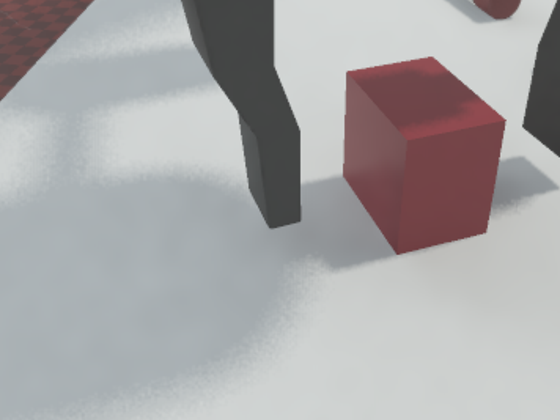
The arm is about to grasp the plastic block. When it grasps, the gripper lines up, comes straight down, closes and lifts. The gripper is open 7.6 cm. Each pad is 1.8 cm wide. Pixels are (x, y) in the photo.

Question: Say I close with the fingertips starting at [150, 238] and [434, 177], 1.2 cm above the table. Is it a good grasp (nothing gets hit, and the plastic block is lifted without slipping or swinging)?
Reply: No.
